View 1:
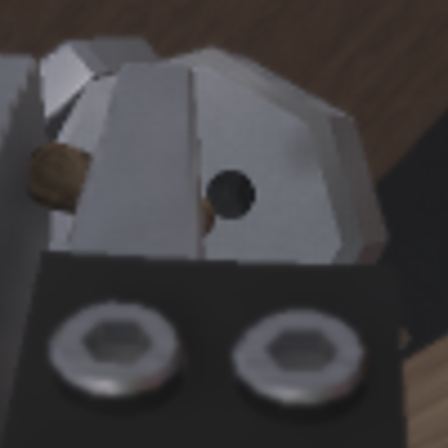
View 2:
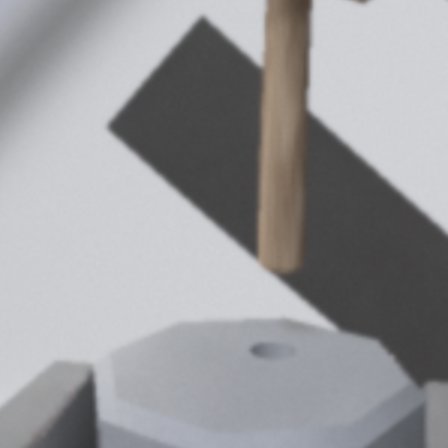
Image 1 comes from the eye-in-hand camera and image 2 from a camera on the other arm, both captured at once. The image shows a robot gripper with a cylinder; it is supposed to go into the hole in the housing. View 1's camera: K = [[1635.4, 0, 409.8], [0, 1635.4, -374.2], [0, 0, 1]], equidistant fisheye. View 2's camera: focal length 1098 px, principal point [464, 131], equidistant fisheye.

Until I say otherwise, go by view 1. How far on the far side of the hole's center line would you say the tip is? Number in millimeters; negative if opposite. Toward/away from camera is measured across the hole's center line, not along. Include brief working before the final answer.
View 1: tip at [191, 218], hole at [230, 194]
View 2: tip at [281, 269], hole at [273, 350]
Let g be the gap along the axis, d the offset away from view 1's camera, and s the offset downward in view 1
s ≈ 2.2 mm
In view 1 it looks 3.7 mm out along the axis: 0.26 g + 0.96 d - 0.02 s = 3.7
In view 2 it looks 8.5 mm out along the axis: 0.93 g - 0.25 d - 0.27 s = 8.5
Solving: g = 10.1 mm, d = 1.2 mm
Answer: 1.2

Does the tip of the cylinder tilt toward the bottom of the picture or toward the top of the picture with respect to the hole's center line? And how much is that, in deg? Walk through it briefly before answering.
Tip at [191, 218]
30 mm back along its center line: [104, 191]
If it were straight, that would be at [79, 223]
The difference has a component of 31.4 px toward the top of the picture
At about 12.8 px/mm, that's 31.4 / 12.8 = 2.5 mm
Its back end leans asin(2.5 / 30) = 5° that way, so its tip points toward the bottom of the picture
Answer: 5° down

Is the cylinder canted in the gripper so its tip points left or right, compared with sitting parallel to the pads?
right

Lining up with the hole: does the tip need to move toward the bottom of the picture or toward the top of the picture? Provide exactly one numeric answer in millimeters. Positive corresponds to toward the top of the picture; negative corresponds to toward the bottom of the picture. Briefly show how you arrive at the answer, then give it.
Tip at [191, 218], hole at [230, 194]
Gap along the axis ≈ 10.0 mm
Pushed straight in, it lands at [220, 217]
Its miss has a component of 22.0 px toward the bottom of the picture
Scale that way ≈ 9.82 px/mm
Offset = 22.0 / 9.82 = 2.2 mm
Answer: 2.2

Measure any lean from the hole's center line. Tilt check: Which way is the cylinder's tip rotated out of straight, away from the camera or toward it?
The tip is rotated 4° away from the camera.

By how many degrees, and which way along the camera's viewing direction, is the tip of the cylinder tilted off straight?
4° away from the camera
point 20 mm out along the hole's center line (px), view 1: [170, 194]
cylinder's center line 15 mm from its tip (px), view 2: [284, 125]
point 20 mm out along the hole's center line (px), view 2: [277, 171]
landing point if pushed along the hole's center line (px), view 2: [279, 358]
